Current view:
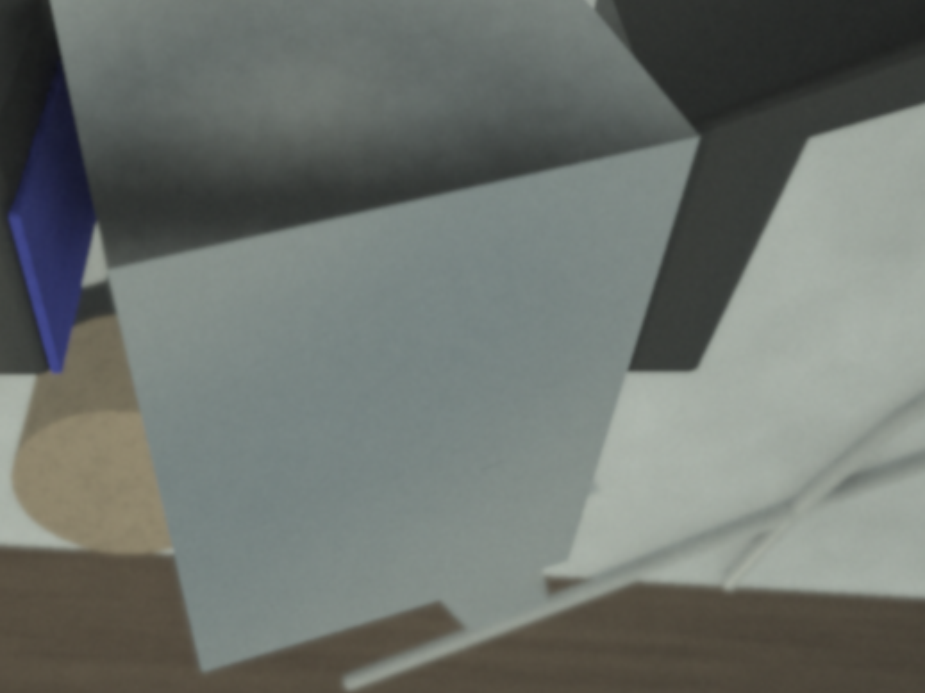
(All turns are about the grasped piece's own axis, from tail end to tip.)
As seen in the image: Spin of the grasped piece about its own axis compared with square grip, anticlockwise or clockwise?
anticlockwise
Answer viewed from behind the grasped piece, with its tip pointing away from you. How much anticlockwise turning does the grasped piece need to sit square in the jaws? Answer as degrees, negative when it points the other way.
-17
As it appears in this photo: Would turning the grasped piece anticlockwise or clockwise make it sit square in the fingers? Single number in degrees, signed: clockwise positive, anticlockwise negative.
+17
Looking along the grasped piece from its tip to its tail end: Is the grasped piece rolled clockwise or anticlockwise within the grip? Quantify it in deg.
clockwise, 17 degrees
